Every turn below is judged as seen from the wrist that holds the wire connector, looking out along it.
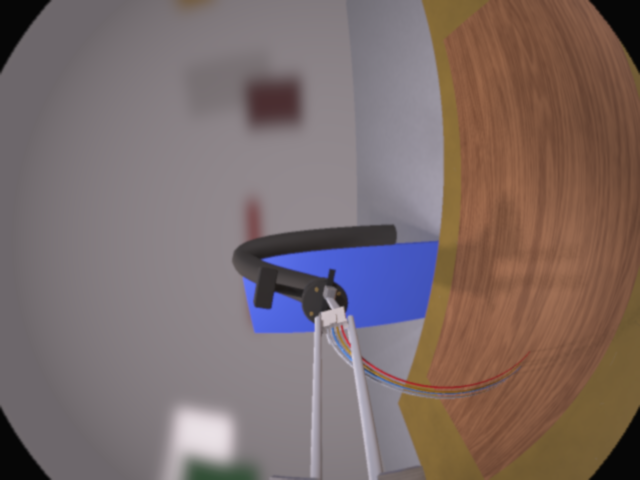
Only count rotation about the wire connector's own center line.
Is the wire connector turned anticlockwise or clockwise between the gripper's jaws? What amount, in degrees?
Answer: anticlockwise, 16.6°
